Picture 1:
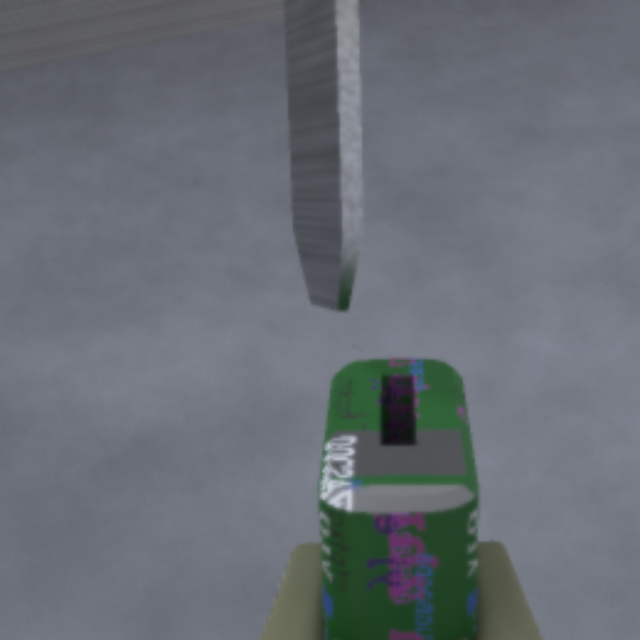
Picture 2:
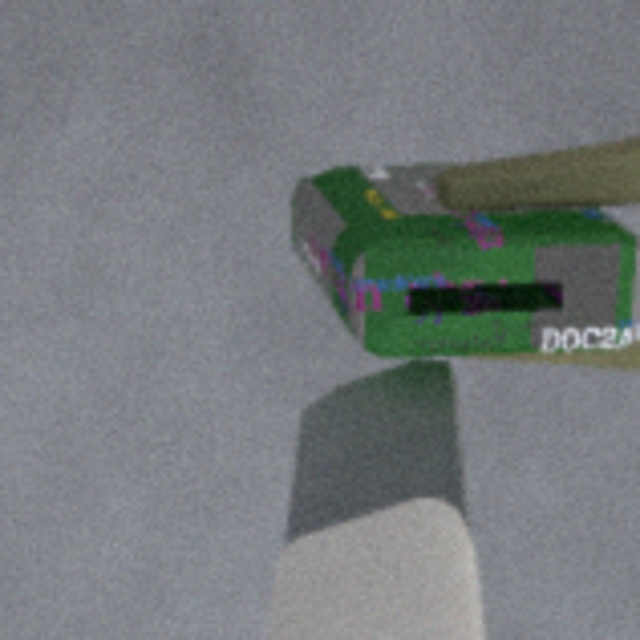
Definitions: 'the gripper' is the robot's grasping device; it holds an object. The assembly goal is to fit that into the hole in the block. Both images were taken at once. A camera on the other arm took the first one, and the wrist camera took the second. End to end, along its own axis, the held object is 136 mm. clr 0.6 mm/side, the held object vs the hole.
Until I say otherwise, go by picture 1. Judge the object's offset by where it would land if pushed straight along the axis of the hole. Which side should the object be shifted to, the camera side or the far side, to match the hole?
The camera side, 15 mm.
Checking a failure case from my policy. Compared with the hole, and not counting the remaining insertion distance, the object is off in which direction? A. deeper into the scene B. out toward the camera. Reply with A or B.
A
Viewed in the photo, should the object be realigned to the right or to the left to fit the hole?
Right
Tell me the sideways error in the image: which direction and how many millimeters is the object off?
Left, 7 mm
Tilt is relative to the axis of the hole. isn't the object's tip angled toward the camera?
yes
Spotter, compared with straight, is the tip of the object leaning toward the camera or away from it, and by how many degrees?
Toward the camera, 11°
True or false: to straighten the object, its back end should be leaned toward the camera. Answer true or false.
true
